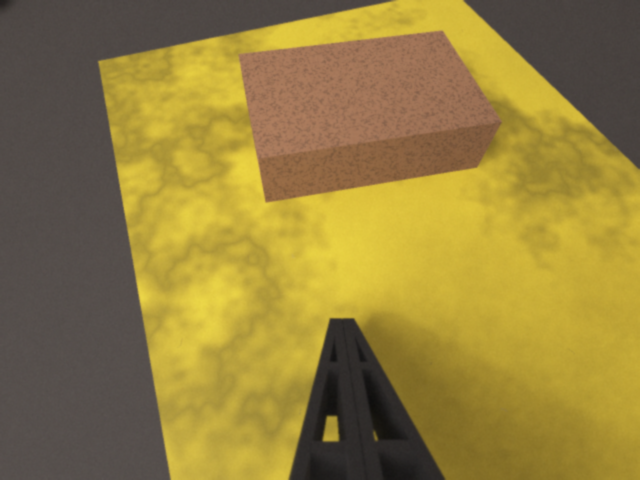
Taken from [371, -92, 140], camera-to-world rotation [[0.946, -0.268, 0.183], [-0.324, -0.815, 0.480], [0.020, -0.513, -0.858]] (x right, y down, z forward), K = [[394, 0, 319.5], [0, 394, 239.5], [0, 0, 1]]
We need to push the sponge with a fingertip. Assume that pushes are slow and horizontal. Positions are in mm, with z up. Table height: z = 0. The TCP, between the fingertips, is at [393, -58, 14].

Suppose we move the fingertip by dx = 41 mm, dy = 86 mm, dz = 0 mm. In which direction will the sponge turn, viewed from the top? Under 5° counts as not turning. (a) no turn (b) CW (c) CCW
a

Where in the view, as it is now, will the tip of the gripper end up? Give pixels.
[360, 129]

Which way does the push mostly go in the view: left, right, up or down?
up

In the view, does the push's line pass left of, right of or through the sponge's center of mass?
Through it

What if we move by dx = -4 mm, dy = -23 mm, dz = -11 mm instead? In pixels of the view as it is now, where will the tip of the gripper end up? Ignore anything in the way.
[352, 420]
